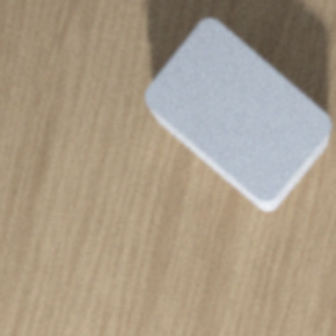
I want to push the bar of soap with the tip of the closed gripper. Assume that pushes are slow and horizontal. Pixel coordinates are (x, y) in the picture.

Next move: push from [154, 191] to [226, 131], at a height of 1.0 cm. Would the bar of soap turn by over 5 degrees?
No
